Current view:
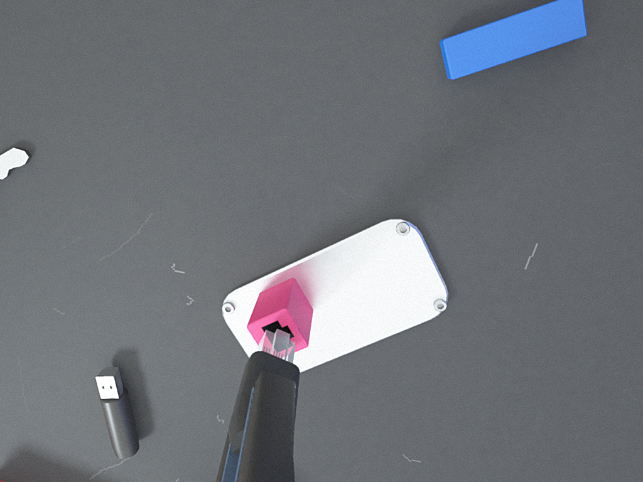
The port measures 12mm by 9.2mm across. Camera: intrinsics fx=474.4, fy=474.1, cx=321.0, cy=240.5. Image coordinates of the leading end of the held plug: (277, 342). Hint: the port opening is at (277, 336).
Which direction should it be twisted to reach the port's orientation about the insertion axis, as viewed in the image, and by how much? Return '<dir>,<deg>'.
clockwise,36.0

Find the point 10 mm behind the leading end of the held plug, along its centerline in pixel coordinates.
(274, 359)

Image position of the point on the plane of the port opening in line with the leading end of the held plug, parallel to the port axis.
(278, 338)

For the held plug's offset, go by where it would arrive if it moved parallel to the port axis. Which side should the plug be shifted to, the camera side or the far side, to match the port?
The camera side, 0.6 mm.

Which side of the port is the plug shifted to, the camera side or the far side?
The far side, 0.6 mm.

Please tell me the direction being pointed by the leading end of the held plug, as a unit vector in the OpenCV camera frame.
[0.02, -0.39, 0.92]

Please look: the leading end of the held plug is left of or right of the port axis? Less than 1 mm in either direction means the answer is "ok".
ok

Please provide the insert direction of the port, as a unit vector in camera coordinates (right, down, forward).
[0.05, -0.35, 0.93]
